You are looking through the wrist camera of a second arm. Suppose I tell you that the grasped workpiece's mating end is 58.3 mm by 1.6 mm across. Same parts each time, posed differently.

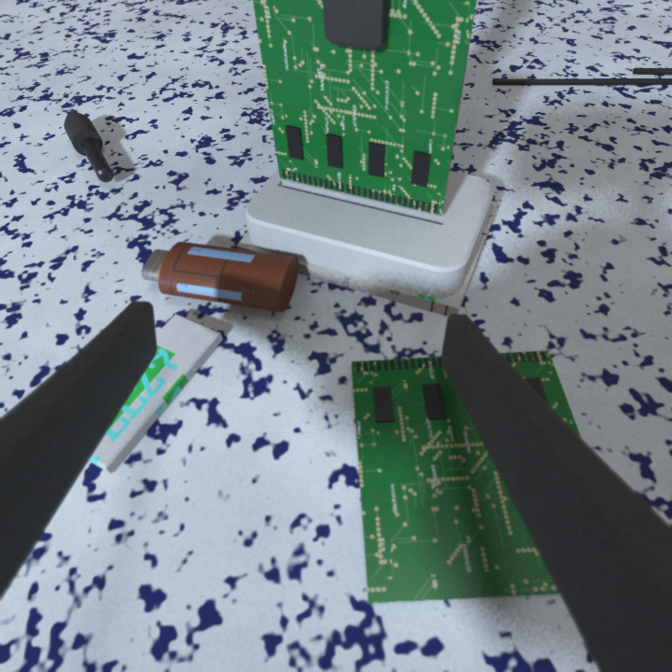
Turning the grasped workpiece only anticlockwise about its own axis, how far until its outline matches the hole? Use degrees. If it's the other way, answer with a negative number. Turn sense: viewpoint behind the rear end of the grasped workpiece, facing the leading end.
0

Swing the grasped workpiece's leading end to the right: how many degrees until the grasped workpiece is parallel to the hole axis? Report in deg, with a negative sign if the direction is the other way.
0

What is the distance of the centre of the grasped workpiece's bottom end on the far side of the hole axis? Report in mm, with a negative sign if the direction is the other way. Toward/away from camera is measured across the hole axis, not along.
0.0

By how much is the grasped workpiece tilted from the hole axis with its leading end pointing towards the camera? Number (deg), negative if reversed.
0

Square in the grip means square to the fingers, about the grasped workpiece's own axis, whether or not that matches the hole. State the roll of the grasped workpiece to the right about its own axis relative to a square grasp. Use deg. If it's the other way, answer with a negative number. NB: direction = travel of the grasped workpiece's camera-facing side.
0

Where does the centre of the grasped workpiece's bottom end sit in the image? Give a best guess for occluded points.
(357, 194)

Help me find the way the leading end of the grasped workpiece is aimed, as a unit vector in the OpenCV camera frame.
[0.04, 0.61, 0.79]

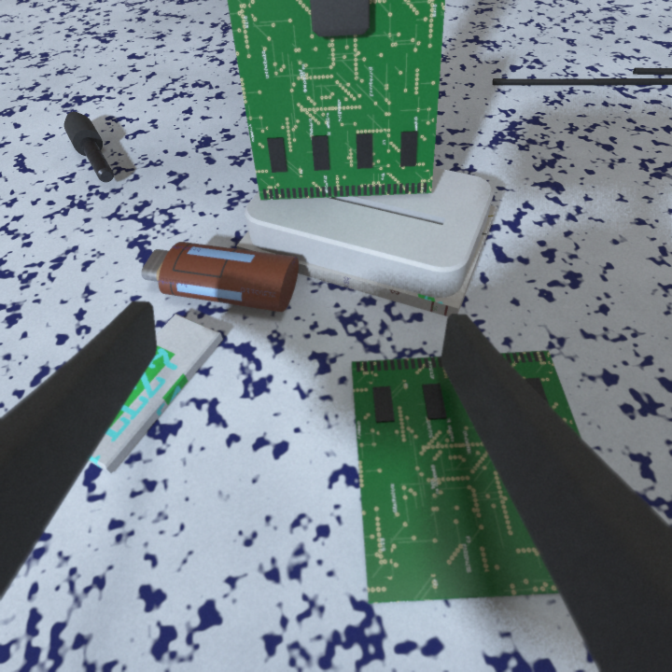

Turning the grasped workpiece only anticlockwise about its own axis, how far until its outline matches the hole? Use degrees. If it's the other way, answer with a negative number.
-23

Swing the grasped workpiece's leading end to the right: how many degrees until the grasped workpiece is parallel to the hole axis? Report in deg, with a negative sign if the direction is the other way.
-1

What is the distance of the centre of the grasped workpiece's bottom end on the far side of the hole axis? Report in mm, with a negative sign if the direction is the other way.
2.0

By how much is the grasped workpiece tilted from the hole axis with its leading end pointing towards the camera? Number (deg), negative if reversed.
12

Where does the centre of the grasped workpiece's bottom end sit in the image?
(345, 196)

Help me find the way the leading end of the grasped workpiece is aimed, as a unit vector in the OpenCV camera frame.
[0.06, 0.76, 0.65]

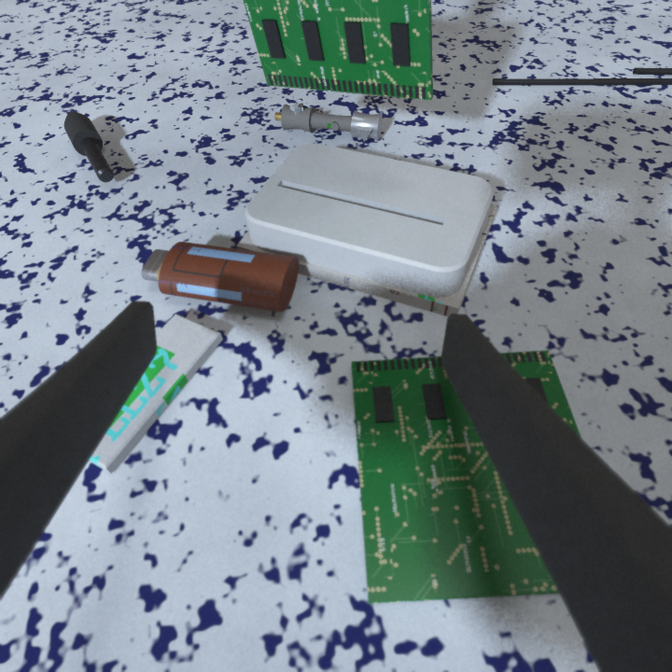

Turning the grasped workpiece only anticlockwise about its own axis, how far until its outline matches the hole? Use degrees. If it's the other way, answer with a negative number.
4

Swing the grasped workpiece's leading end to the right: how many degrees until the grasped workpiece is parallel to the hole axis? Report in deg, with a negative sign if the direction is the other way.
-8

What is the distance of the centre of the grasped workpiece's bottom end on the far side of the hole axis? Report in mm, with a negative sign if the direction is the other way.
18.2

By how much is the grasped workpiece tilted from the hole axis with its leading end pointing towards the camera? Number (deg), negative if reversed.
-1

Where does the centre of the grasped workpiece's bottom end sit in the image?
(344, 91)

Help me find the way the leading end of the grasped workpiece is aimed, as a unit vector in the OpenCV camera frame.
[0.17, 0.58, 0.79]

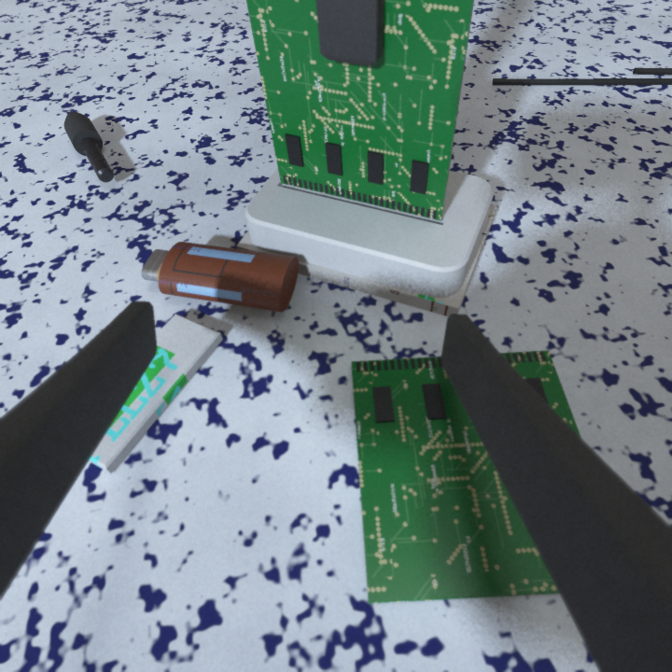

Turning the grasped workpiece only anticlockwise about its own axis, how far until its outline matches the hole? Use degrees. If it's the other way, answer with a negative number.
0

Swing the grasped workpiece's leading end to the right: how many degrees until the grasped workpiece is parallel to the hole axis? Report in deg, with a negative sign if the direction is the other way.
-1

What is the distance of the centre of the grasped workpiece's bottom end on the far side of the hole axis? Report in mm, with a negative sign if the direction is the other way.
0.1

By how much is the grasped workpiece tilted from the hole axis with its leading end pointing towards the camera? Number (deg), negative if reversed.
-3

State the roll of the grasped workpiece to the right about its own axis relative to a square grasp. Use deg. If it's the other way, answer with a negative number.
0

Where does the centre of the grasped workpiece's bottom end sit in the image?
(357, 200)

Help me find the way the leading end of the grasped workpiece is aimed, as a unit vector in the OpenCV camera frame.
[0.06, 0.57, 0.82]
